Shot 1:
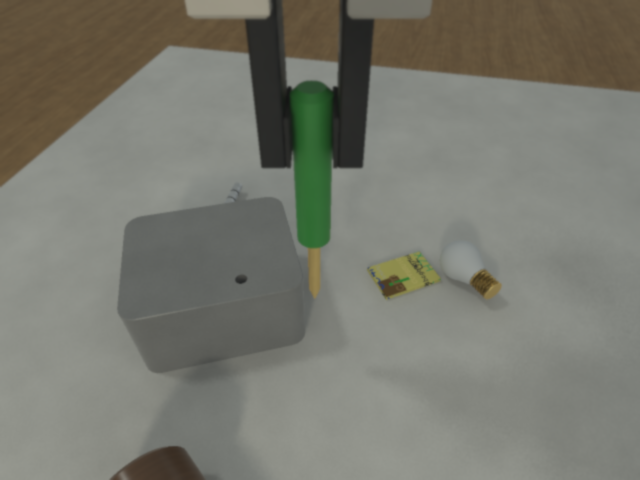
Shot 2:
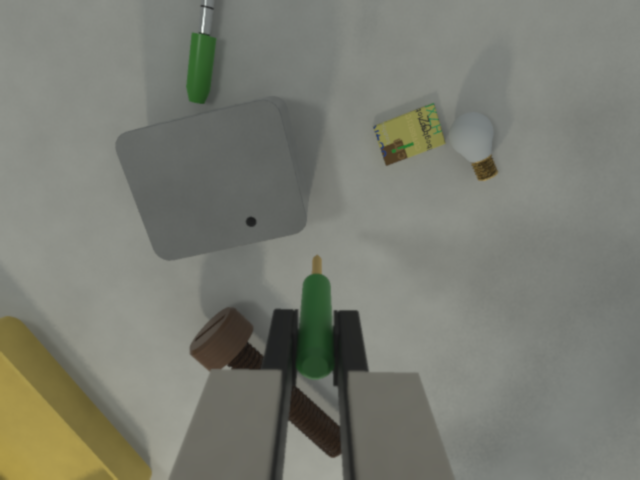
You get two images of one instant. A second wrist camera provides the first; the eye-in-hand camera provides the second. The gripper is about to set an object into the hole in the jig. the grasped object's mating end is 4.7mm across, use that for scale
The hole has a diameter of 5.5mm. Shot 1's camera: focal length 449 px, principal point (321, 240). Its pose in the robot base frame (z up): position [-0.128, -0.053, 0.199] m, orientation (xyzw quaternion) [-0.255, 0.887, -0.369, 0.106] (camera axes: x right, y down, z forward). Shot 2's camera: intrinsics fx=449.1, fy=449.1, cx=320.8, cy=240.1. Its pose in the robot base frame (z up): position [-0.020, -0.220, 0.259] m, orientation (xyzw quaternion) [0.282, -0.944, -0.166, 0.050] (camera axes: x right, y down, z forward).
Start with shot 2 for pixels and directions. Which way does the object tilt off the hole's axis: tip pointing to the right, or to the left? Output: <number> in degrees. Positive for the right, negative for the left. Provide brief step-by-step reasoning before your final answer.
Tip at (317, 254)
50 mm back along its center line: (316, 301)
If it were straight, that would be at (316, 301)
The difference has a component of 0.0 px to the right
At about 2.51 px/mm, that's 0.0 / 2.51 = 0.0 mm
Its tail end leans asin(0.0 / 50) = 0° that way
=> 0

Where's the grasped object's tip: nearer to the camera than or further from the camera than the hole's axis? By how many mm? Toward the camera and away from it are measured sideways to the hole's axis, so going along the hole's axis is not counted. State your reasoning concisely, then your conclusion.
Shot 2: tip at (317, 254), hole at (251, 221)
Shot 1: tip at (314, 298), hole at (241, 279)
Let g be the gap along the axis, d the offset away from shot 2's camera, and s the offset to the right in shot 2
s ≈ 35.8 mm
In shot 2 it looks 0.8 mm out along the axis: 0.33 g + 0.92 d - 0.22 s = 0.8
In shot 1 it looks -13.9 mm out along the axis: 0.66 g - 0.67 d - 0.35 s = -13.9
Solving: g = 5.5 mm, d = 7.5 mm
=> 7.5 mm further
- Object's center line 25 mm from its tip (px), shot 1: (314, 257)
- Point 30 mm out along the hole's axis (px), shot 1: (231, 230)
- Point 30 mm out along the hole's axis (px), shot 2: (241, 242)
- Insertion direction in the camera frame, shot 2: [0.00, -0.34, 0.94]
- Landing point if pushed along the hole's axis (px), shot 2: (317, 251)
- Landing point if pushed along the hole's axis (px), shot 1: (314, 306)
